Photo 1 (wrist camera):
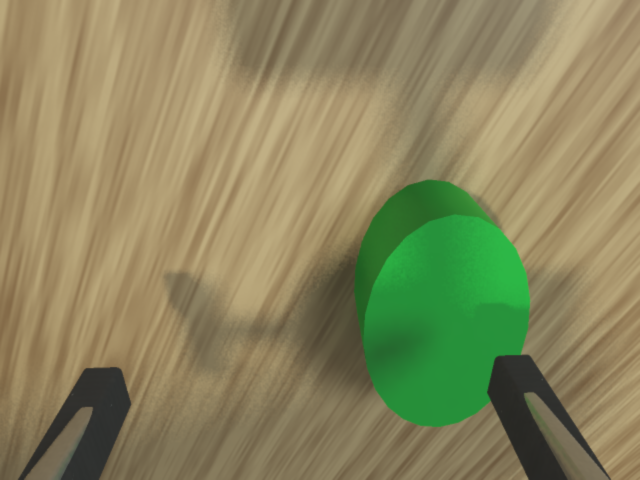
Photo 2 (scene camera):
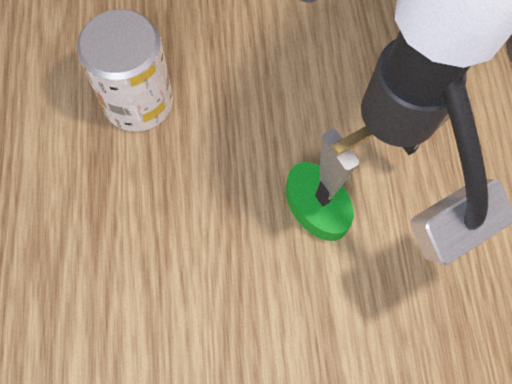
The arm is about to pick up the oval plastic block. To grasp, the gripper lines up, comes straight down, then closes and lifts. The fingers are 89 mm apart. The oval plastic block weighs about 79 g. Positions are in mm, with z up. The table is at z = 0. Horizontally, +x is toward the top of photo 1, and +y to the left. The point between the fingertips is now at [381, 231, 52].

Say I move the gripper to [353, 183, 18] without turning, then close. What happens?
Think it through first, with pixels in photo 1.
Open fingertips: [320, 366] and [575, 358]
Their height above the table: 18 mm
Way in: clear.
The fingers overlap it by 9 mm from their tips.
Width at the pads: 46 mm
Once gripped, the pads press on it about 15° from head-on.
Weight: about 79 g
Center of mass: [434, 308], 20 mm horizontally from the middle of where it's gripped
The pads can hold that.
Answer: It's held firmly, and lifts cleanly.
